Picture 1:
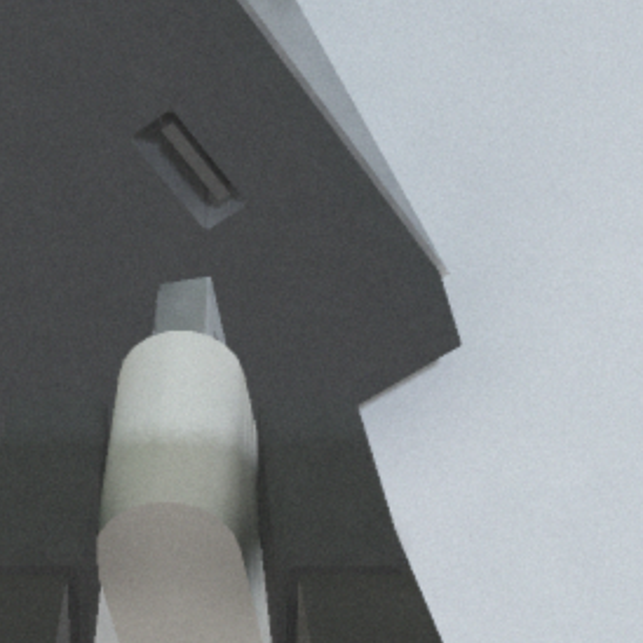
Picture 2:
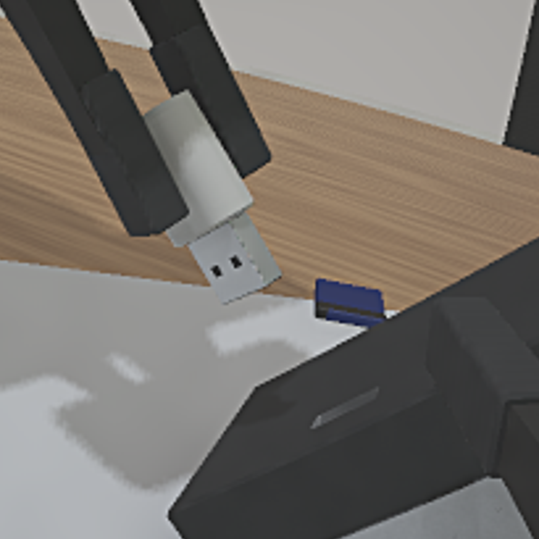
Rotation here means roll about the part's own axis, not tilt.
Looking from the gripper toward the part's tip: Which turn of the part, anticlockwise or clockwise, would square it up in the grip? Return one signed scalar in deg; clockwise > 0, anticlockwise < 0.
+11.7
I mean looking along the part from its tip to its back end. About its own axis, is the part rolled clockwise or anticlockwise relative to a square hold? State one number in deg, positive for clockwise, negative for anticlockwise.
+11.7
